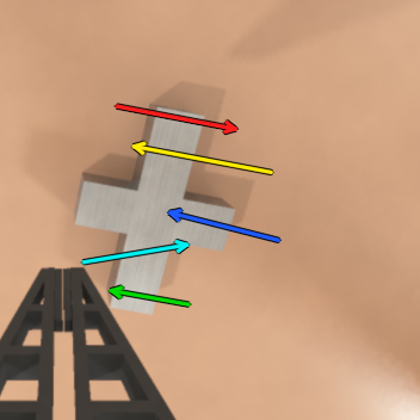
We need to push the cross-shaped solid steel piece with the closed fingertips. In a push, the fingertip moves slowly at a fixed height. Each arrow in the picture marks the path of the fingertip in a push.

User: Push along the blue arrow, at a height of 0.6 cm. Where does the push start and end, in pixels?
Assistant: From (278, 240) to (170, 212)

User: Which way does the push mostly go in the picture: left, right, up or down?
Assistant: left

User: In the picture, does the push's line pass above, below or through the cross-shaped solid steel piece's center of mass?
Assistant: Through it

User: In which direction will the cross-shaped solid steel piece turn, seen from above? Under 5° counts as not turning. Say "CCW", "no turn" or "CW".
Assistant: no turn
